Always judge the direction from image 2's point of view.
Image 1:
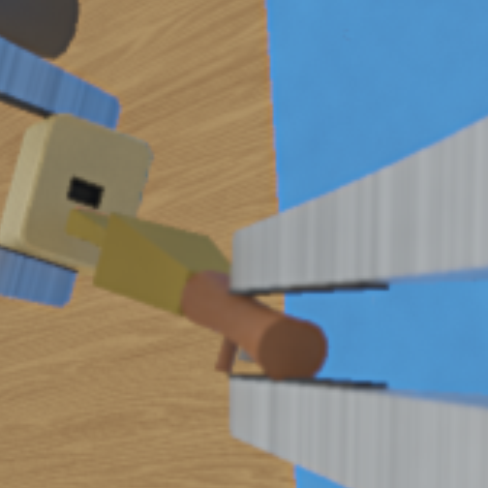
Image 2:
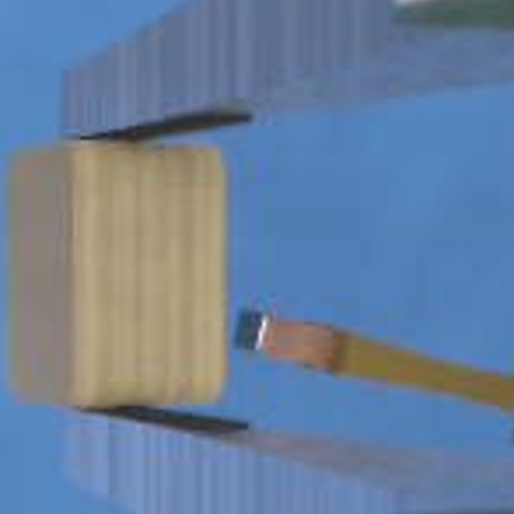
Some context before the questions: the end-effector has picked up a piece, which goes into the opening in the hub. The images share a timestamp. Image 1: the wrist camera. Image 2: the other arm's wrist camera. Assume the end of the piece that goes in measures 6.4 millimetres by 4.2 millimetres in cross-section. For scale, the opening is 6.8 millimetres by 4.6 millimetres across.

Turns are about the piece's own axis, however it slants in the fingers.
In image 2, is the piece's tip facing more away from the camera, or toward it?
toward

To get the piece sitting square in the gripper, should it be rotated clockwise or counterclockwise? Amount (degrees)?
clockwise, 11 degrees
